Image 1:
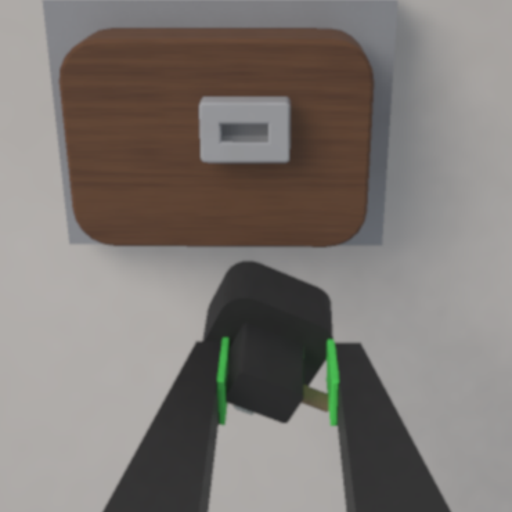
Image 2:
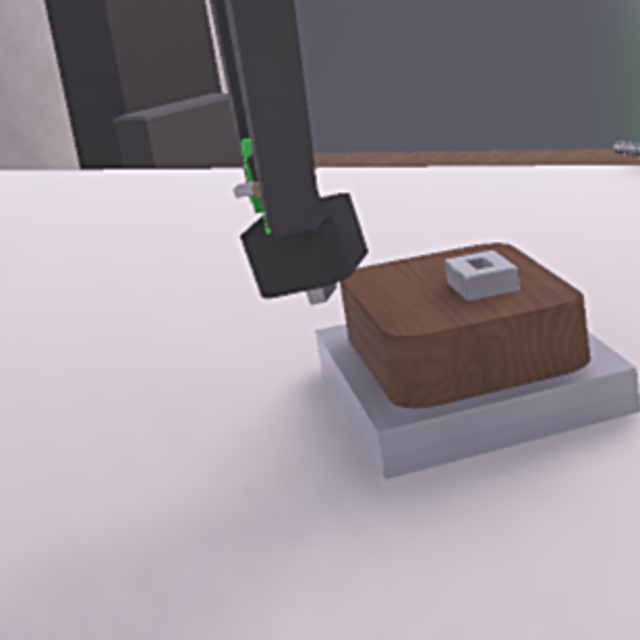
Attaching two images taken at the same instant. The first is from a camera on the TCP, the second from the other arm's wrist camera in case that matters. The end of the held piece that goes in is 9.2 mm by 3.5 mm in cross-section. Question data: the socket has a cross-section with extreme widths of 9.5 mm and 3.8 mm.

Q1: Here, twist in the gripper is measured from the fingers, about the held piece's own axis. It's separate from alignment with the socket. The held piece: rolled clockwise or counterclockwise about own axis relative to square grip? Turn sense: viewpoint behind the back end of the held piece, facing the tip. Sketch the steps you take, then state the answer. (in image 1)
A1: Across its tip, its midline runs from (251, 287) to (287, 302)
Square in the fingers, that would run from (249, 294) to (289, 295)
So it's rolled about 25° clockwise
=> clockwise
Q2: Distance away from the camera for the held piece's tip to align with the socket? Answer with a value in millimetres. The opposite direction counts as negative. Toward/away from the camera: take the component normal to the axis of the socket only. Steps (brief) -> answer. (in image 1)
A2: Image 1: tip at (269, 294), socket at (244, 133)
Image 2: tip at (324, 296), socket at (480, 263)
Let g be the gap along the axis, d the offset away from image 1's camera, and s the offset to the right in image 1
s ≈ 7.6 mm
In image 1 it looks 33.2 mm out along the axis: 0.26 g + 0.96 d - 0.09 s = 33.2
In image 2 it looks -2.8 mm out along the axis: 0.96 g - 0.05 d - 0.26 s = -2.8
Solving: g = 1.0 mm, d = 35.0 mm
=> -35.0
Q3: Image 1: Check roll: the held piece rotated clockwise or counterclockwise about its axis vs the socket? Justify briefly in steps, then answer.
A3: Across its tip, its midline runs from (251, 287) to (287, 302)
Matched to the socket, that would run from (249, 294) to (289, 294)
So it's rolled about 25° clockwise
=> clockwise
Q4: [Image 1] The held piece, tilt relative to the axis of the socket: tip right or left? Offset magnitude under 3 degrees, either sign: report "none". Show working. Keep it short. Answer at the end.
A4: Tip at (269, 294)
30 mm back along its center line: (264, 386)
If it were straight, that would be at (267, 366)
The difference has a component of 1.3 px left
At about 5.41 px/mm, that's 1.3 / 5.41 = 0.2 mm
Its back end leans asin(0.2 / 30) = 0° that way
=> none
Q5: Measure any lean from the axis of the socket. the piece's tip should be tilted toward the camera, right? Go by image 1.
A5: no
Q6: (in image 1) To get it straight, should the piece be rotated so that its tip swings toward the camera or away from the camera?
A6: Away from the camera
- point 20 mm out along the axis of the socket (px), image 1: (240, 162)
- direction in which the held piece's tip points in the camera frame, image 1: [0.04, -0.55, 0.84]
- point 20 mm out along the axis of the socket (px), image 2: (468, 177)
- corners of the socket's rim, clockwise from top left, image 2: (466, 260), (482, 256), (494, 266), (477, 269)
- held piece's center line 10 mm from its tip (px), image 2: (309, 253)
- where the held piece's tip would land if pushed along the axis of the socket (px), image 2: (325, 300)
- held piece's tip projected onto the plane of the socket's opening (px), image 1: (269, 292)
